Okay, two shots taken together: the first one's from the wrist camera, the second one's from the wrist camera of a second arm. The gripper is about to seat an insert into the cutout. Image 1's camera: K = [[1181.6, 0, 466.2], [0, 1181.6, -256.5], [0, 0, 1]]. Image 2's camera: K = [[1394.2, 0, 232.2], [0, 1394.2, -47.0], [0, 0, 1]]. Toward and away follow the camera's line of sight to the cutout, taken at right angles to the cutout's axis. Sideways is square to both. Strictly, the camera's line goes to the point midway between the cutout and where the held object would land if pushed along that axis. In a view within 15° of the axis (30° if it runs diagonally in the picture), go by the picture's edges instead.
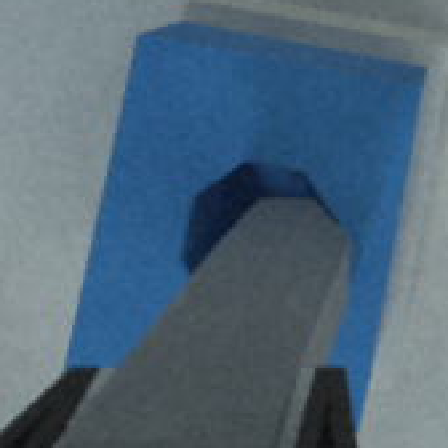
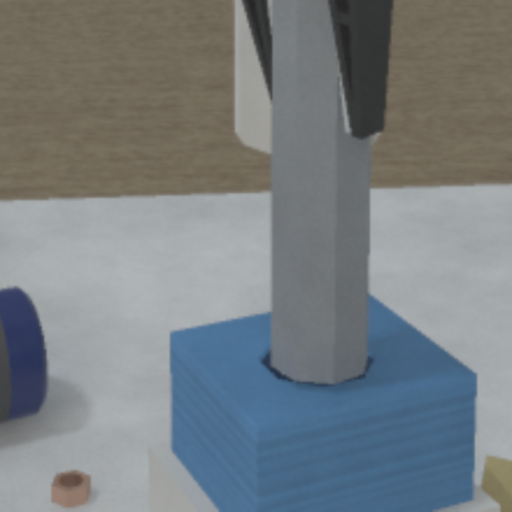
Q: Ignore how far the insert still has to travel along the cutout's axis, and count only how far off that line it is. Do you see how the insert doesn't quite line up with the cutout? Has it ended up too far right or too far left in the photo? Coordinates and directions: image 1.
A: It's ended up too far right.
